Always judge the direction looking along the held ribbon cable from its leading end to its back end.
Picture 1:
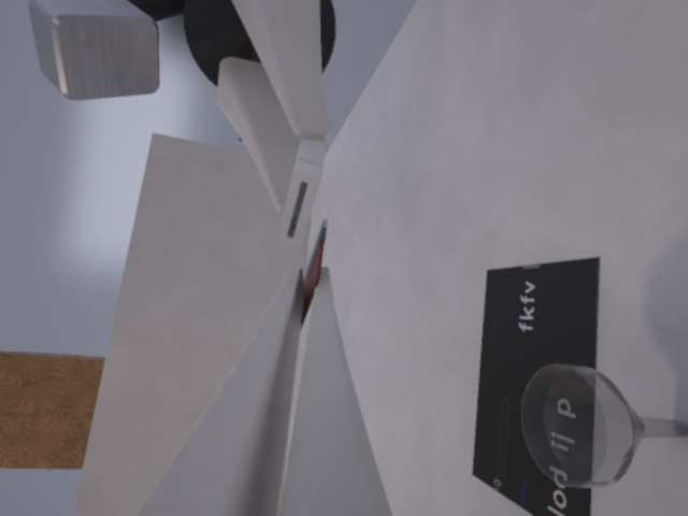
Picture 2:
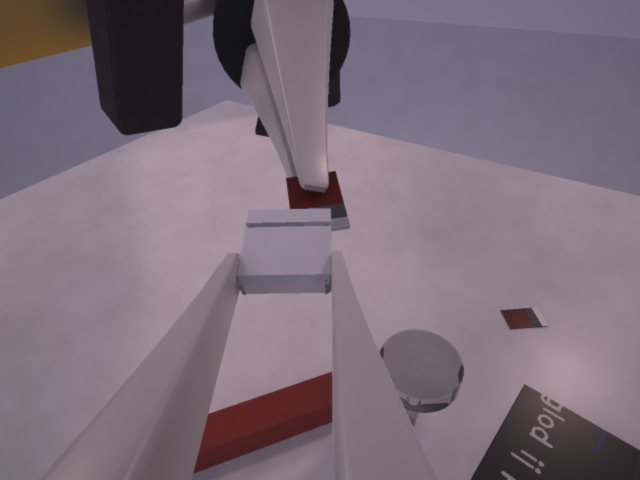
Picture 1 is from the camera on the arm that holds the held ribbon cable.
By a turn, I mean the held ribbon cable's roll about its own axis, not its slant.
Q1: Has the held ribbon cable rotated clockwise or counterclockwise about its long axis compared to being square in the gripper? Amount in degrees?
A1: counterclockwise, 22°

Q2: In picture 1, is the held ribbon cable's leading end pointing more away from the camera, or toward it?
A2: away

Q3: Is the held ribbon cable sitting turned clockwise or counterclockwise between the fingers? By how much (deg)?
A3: counterclockwise, 22°
